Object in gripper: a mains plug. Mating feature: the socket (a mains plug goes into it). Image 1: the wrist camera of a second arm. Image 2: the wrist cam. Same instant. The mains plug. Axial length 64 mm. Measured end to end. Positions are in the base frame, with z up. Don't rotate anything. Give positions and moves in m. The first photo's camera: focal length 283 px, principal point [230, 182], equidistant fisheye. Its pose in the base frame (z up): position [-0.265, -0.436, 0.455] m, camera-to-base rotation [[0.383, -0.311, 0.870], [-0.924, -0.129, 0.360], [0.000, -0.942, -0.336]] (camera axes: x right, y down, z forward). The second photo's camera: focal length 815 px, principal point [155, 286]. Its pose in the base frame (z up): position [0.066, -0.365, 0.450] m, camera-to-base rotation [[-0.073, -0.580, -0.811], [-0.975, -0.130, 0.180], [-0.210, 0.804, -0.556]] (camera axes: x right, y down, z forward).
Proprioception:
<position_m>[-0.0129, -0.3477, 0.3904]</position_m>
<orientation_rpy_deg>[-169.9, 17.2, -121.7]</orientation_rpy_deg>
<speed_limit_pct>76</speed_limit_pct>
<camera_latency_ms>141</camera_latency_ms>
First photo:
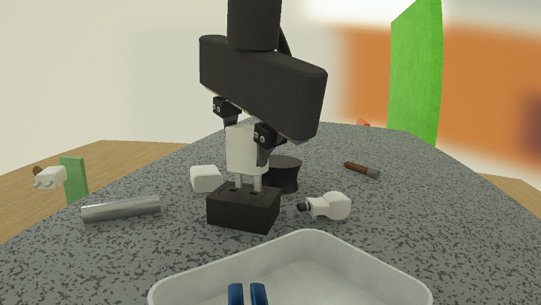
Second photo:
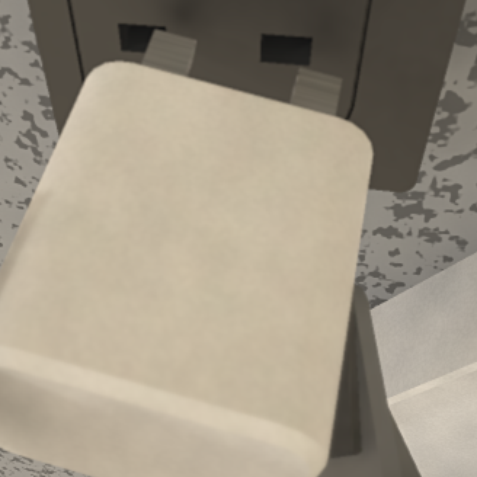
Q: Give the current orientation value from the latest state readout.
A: [-169.9, 17.2, -121.7]
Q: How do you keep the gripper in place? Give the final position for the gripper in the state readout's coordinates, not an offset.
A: [-0.0129, -0.3477, 0.3904]
